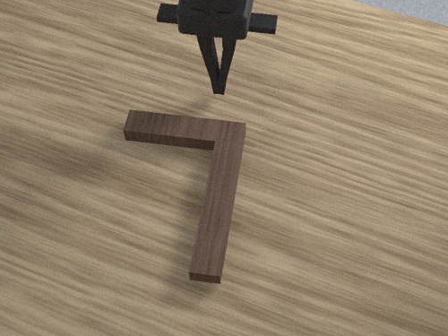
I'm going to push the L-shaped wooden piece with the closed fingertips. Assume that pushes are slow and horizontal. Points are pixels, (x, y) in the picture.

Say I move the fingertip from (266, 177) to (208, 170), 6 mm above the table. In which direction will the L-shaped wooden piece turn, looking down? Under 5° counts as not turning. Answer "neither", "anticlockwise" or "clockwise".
neither
